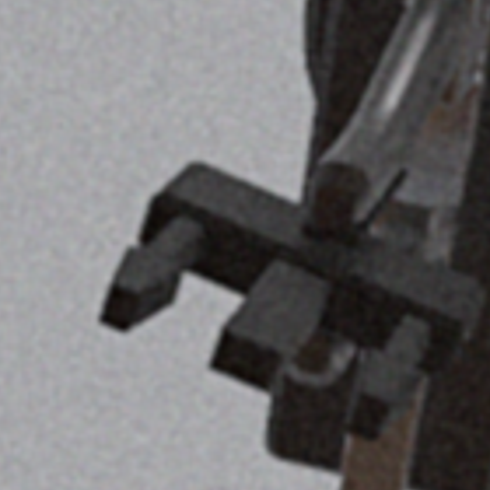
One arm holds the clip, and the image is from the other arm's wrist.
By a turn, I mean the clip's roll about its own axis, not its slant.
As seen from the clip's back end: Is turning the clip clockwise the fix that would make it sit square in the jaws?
Yes
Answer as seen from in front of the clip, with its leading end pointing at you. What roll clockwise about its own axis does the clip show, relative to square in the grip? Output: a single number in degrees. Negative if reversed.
11
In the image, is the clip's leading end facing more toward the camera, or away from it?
Toward
